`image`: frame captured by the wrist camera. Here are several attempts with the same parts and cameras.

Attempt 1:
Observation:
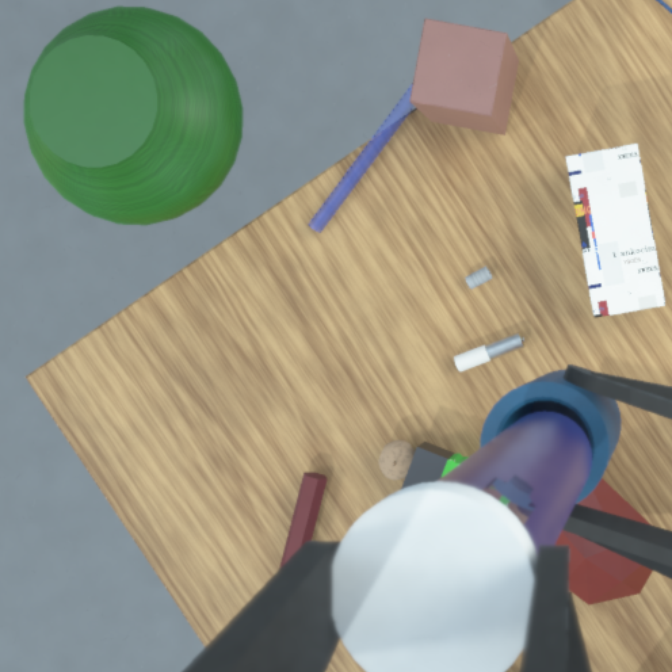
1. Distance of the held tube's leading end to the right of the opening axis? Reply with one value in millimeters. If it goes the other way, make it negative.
2.0

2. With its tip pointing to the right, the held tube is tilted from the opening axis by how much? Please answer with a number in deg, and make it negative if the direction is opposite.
0

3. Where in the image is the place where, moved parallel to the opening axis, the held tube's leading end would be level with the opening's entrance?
[550, 452]

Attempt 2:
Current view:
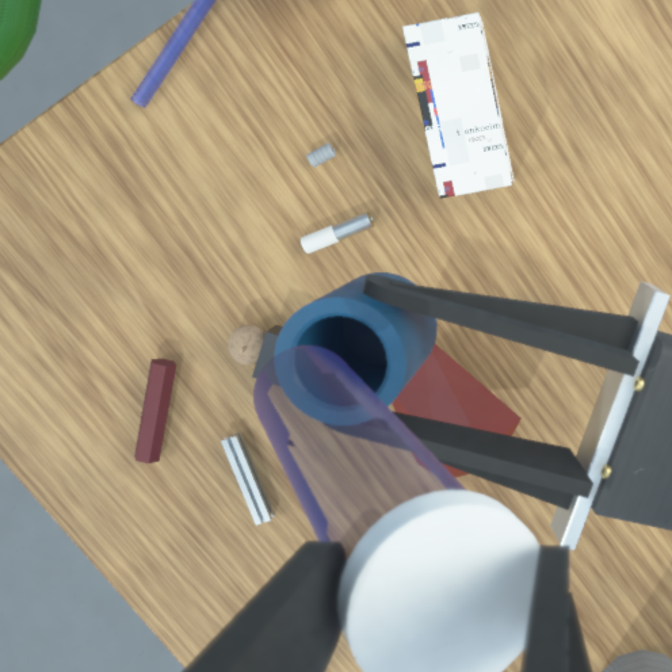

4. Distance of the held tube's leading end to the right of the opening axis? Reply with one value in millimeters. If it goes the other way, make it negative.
-4.1

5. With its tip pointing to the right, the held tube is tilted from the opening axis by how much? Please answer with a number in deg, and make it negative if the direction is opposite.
-27

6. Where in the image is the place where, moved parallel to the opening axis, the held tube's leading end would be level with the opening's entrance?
[327, 373]

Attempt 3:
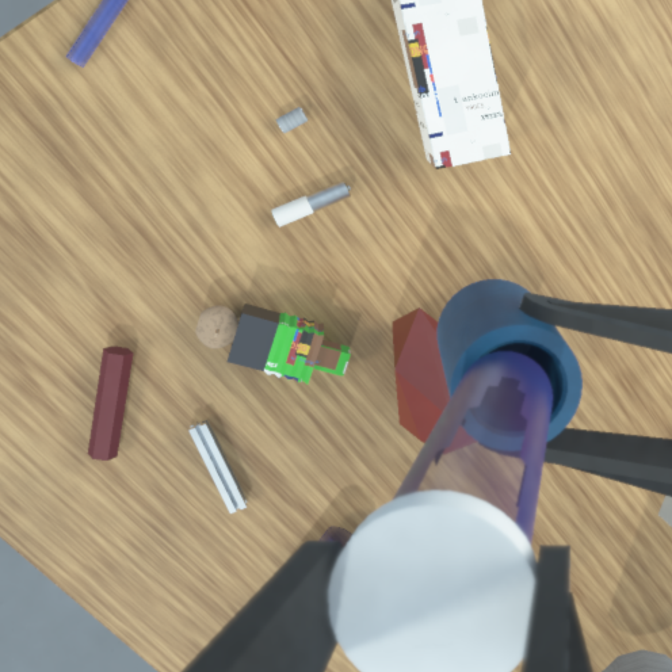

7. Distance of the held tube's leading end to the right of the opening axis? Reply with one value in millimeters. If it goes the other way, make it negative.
-4.0

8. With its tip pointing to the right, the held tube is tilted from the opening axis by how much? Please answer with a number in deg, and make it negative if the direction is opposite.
10

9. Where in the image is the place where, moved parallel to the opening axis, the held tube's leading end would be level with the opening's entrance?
[504, 392]
